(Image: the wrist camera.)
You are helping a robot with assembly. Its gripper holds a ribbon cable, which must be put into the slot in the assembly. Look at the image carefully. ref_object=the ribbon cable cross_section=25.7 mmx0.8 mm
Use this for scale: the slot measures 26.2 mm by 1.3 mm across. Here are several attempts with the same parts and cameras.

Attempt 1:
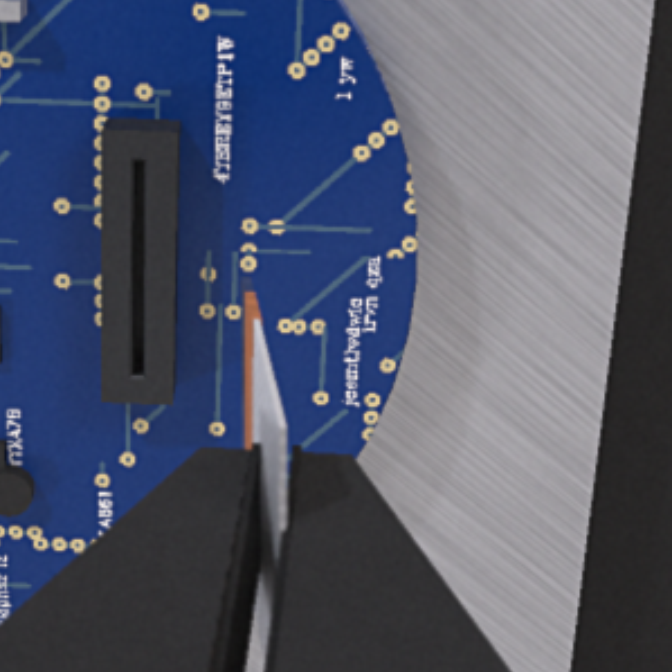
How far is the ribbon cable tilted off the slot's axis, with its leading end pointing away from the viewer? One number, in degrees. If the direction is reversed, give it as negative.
2
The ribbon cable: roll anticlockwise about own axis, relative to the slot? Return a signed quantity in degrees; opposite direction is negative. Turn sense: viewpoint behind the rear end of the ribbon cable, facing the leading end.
2
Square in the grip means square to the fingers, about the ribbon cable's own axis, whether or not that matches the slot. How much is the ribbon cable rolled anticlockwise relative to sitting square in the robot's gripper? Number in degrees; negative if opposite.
0
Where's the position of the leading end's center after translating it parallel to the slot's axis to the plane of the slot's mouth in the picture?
(251, 276)

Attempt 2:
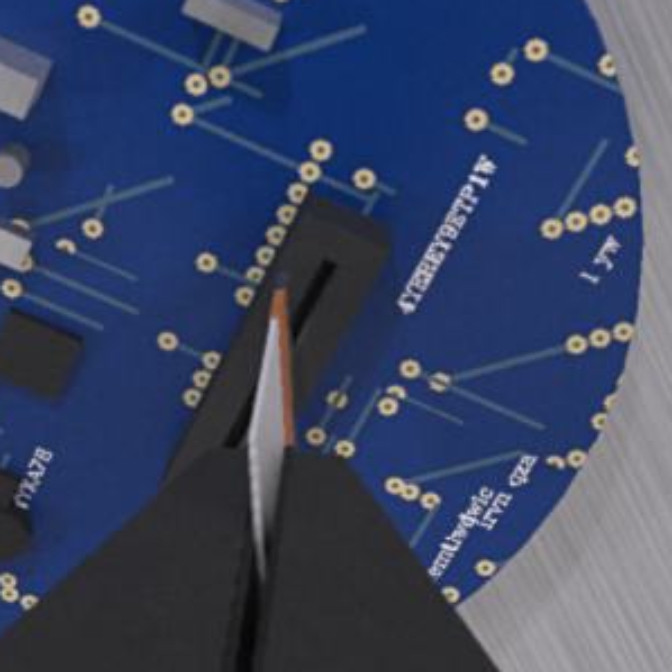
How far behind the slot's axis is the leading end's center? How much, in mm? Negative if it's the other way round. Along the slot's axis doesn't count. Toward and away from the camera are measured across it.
1.1
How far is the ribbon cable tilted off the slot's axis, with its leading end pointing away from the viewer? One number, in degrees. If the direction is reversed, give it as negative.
4
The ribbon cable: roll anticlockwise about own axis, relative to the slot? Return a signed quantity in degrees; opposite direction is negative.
28
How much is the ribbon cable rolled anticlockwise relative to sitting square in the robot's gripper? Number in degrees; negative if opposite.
3
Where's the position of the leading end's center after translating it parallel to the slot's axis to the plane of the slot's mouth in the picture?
(291, 392)
